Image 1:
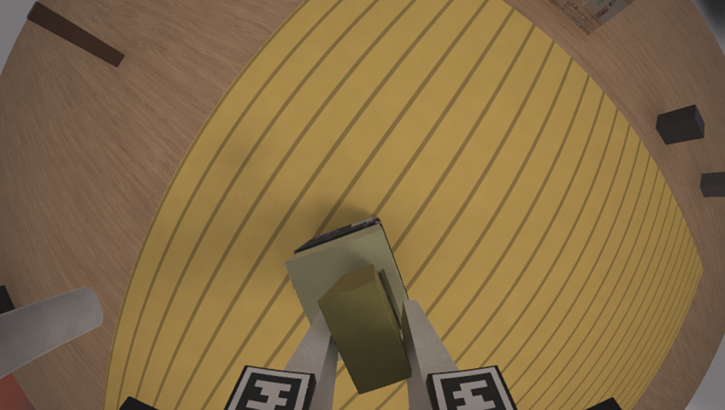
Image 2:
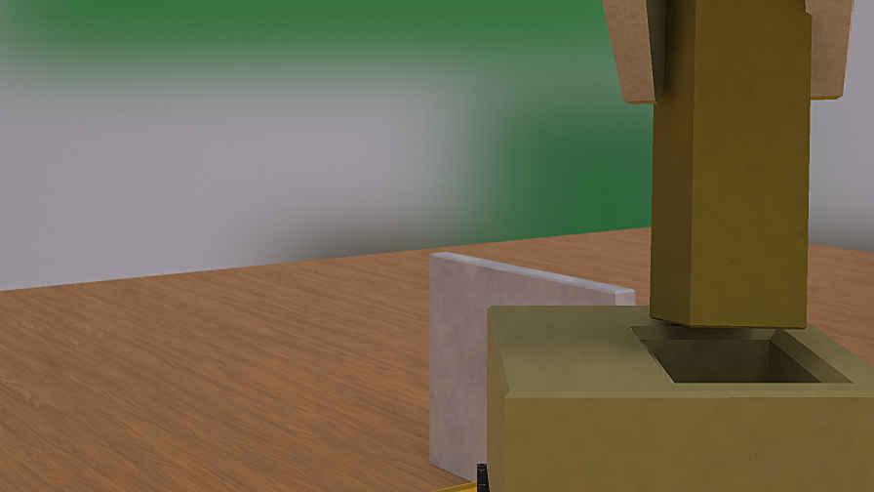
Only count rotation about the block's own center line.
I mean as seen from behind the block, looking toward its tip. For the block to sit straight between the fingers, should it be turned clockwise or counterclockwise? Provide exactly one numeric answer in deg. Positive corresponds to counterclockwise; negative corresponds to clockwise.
-21
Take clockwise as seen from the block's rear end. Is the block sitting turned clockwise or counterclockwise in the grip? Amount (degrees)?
counterclockwise, 21°
